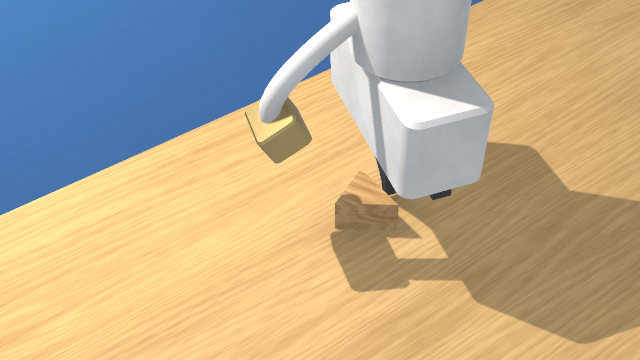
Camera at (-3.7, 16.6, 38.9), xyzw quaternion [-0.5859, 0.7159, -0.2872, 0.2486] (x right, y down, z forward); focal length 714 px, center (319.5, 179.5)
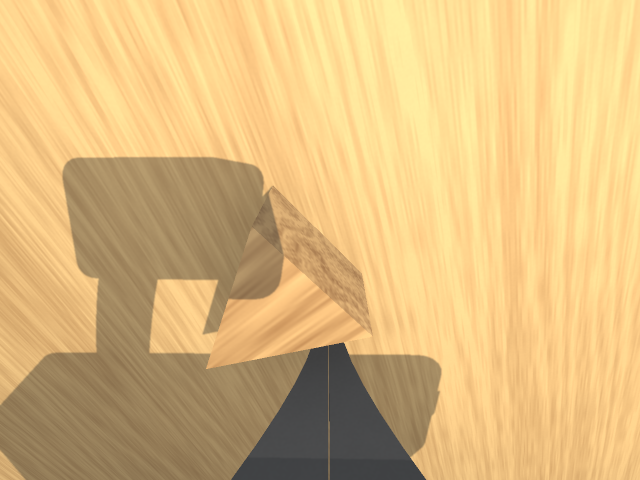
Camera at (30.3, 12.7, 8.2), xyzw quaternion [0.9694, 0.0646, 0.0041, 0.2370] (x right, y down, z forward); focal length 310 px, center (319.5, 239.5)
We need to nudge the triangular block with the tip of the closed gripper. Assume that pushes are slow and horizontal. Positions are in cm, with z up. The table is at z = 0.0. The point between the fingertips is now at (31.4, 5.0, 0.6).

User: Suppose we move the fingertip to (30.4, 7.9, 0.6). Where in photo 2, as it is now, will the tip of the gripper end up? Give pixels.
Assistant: (309, 265)

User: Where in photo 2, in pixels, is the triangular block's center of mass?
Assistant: (283, 283)

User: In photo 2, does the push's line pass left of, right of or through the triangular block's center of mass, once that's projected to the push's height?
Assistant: Right of it

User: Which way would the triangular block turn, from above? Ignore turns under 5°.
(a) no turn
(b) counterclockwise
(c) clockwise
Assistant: b
